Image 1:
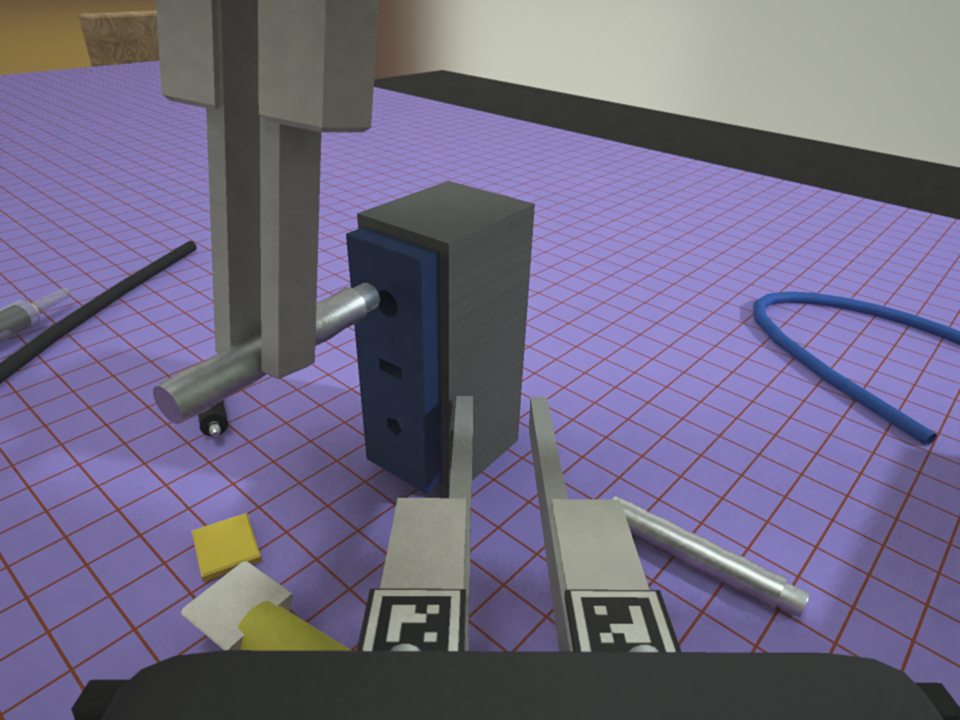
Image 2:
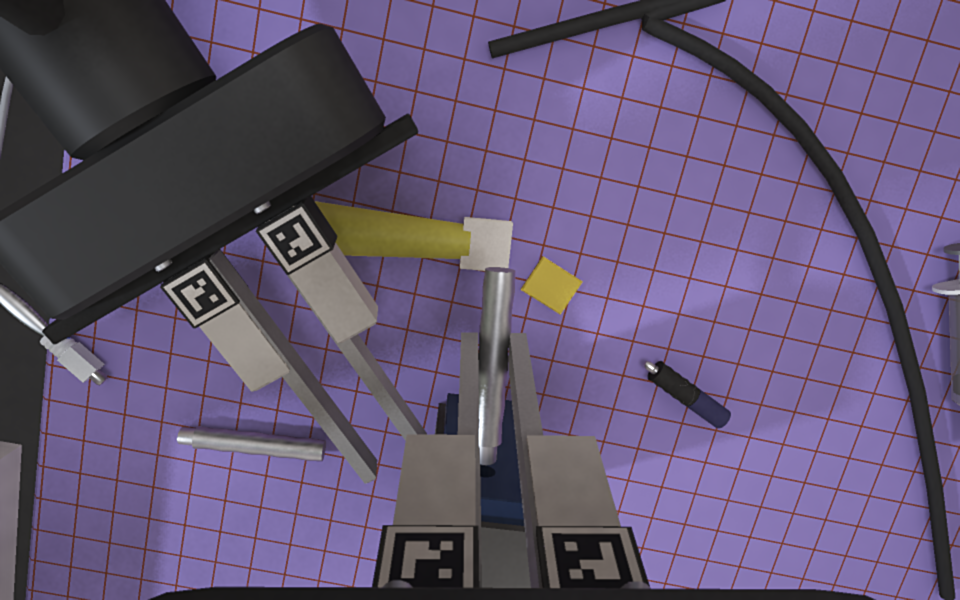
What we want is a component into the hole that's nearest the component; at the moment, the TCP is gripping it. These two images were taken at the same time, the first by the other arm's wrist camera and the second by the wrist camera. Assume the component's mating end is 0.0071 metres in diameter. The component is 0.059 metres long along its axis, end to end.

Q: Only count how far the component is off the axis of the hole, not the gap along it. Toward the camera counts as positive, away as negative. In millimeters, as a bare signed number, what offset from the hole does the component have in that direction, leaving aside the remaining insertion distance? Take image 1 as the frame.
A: 3.5

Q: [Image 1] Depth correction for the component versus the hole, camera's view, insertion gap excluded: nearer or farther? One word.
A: farther

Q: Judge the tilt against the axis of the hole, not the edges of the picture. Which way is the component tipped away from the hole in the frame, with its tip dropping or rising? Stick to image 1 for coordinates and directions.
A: rising

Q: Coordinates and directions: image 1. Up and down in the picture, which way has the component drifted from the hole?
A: Up

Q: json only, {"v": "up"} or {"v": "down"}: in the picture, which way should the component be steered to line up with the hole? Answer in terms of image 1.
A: {"v": "down"}

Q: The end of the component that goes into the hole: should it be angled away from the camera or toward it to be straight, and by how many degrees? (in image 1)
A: Toward the camera, 3°
